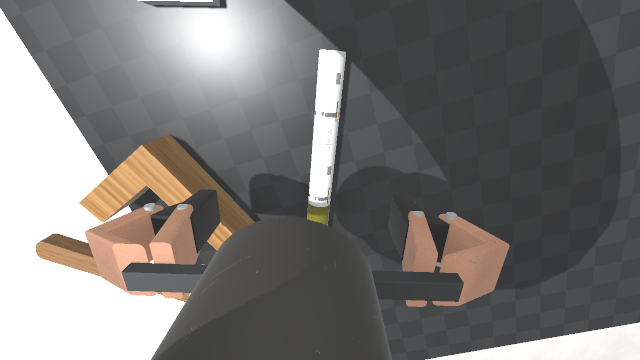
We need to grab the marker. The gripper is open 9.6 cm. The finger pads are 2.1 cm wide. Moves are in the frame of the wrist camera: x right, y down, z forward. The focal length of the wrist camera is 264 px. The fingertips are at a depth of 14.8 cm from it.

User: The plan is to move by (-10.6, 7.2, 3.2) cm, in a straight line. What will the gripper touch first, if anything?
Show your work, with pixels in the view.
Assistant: Path of the gripper's tip: (304, 209) to (151, 309)
Height above the table: 5.1 cm to 5.1 cm
Nothing is in the way.
Answer: Nothing
